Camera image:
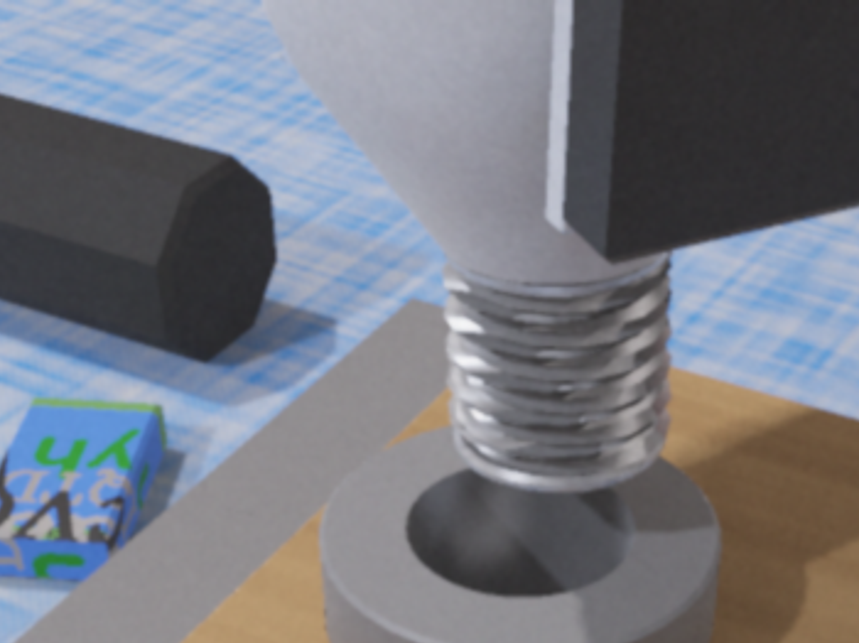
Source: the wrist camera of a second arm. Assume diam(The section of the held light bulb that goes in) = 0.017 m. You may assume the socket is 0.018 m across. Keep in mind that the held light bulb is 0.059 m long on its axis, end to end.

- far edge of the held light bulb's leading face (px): [560, 389]
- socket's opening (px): [520, 526]
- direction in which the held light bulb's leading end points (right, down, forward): [0.02, 0.77, 0.64]
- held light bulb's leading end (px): [560, 439]
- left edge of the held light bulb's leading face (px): [460, 440]
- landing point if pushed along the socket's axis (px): [557, 509]
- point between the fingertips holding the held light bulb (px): [559, 63]
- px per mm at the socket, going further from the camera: 7.6
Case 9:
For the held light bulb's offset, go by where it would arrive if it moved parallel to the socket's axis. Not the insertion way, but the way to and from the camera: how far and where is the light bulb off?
2.4 mm too far from the camera
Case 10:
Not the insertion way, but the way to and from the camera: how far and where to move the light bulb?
2.4 mm closer to the camera
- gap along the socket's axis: 6.6 mm
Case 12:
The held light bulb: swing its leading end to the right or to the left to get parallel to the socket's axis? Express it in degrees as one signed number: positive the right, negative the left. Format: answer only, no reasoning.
-2
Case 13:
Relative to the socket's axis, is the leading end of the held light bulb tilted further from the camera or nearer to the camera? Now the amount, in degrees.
3° nearer
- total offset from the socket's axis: 3.8 mm
